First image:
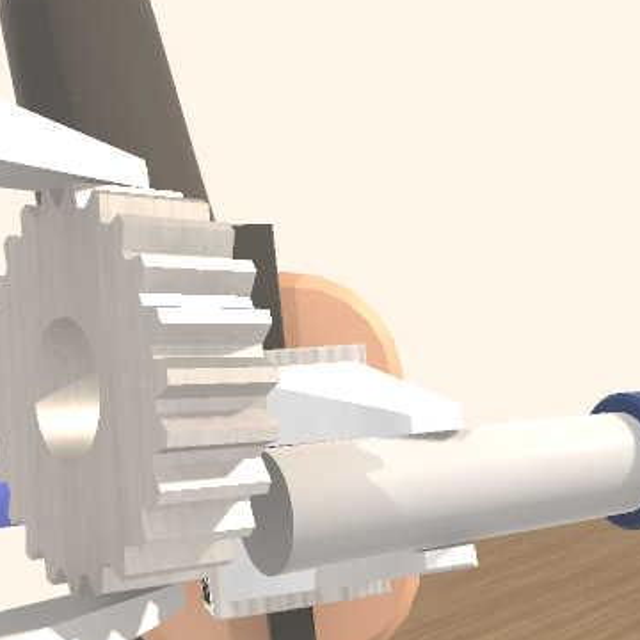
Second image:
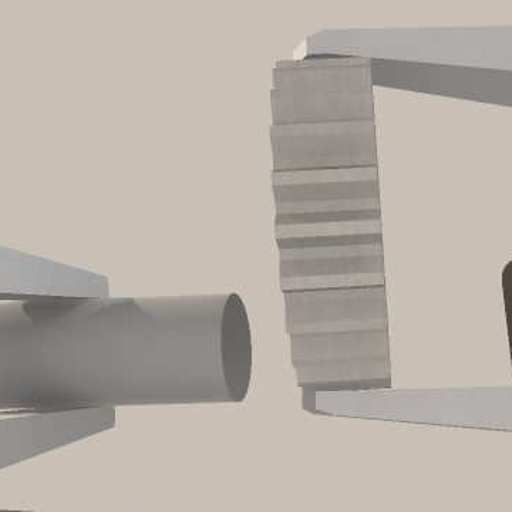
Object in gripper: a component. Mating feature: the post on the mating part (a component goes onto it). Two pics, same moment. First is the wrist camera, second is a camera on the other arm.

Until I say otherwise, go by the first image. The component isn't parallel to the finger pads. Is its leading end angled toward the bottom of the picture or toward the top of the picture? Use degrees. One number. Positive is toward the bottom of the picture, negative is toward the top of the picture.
2

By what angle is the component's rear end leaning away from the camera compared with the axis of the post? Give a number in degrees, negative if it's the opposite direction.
-7

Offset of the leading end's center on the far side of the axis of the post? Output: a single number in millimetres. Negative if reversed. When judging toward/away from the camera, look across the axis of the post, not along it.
1.0

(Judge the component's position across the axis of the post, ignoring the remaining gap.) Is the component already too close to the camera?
No
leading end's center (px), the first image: [171, 388]
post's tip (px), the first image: [263, 513]
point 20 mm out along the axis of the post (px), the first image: [53, 542]
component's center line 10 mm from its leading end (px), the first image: [67, 391]
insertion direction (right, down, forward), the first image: [0.74, -0.09, 0.67]
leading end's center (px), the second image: [293, 231]
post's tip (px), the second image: [237, 347]
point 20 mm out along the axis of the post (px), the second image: [405, 341]
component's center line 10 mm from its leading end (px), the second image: [379, 227]
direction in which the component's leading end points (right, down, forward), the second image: [-1.00, 0.06, -0.05]
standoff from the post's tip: 7.5 mm
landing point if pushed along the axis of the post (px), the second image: [229, 234]
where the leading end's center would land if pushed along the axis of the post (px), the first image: [245, 383]

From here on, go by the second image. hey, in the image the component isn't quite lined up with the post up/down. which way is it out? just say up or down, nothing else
up

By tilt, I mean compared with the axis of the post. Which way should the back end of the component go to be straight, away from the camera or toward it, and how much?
Toward the camera, 7 degrees.

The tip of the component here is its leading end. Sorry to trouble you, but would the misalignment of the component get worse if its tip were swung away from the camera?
No
